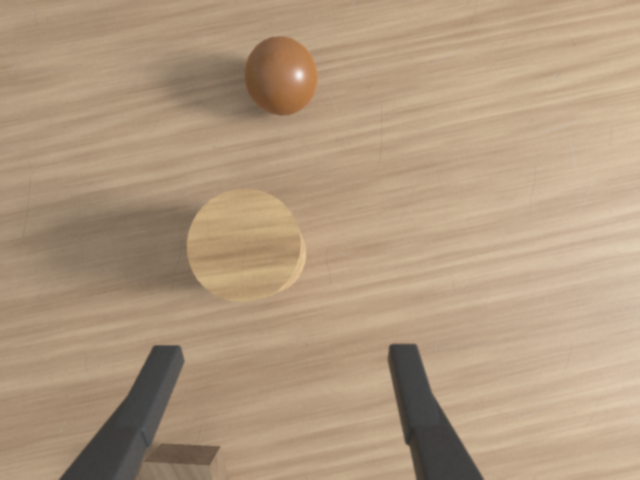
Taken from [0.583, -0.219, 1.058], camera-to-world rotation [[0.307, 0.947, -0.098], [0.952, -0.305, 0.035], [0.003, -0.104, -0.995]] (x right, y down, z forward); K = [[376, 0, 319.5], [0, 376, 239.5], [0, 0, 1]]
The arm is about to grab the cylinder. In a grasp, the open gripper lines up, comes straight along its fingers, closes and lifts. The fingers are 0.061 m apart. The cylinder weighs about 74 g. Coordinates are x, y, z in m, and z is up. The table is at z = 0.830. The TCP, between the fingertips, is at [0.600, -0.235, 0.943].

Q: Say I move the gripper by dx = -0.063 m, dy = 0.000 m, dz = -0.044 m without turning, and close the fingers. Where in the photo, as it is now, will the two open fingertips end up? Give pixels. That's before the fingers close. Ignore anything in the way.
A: [181, 191] and [322, 190]

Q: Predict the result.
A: The fingers miss it, and close on air.

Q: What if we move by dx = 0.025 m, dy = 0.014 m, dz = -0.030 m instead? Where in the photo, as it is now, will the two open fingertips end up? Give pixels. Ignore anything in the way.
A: [267, 389] and [430, 388]

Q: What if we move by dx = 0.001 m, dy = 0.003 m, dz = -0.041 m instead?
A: [227, 332] and [377, 331]

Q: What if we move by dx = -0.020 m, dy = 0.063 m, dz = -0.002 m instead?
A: [359, 227] and [553, 226]

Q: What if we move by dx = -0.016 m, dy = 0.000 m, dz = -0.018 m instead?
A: [189, 299] and [363, 298]

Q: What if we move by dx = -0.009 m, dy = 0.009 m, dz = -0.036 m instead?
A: [233, 306] and [386, 305]

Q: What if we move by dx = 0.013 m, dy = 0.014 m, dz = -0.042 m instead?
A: [262, 352] and [411, 351]

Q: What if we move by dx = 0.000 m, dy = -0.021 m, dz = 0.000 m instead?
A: [115, 375] and [320, 374]

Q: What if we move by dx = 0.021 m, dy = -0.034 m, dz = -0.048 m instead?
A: [161, 405] and [307, 404]
